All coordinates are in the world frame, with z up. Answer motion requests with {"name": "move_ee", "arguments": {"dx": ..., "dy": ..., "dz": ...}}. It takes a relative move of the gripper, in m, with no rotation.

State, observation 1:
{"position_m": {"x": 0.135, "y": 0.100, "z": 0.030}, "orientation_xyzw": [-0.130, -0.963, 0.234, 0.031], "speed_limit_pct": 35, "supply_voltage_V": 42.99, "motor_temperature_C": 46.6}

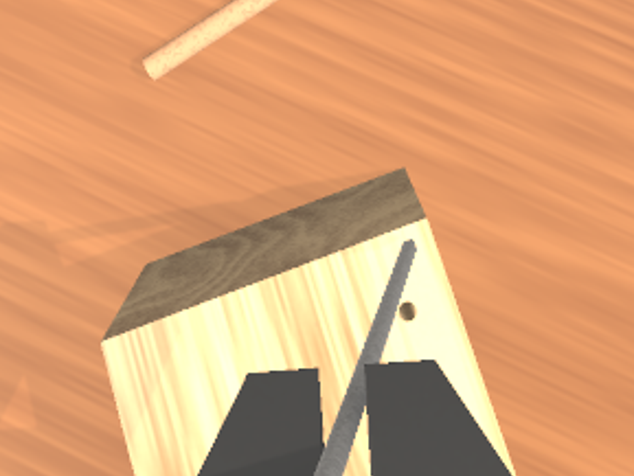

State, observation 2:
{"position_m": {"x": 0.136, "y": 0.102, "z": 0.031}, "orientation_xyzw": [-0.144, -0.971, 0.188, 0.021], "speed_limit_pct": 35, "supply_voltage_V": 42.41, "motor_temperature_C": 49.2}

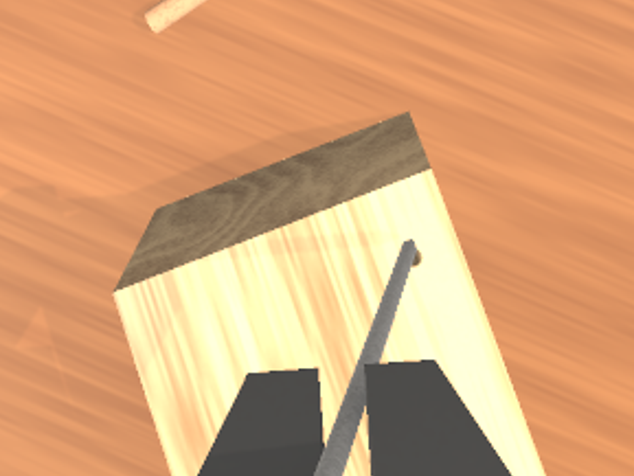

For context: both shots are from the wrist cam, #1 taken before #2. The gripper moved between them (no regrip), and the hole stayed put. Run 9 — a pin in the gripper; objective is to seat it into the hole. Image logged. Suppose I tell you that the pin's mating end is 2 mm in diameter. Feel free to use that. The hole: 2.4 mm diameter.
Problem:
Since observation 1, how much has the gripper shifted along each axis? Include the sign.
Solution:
{"x": 0.001, "y": 0.002, "z": 0.001}
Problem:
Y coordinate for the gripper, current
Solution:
0.102 m
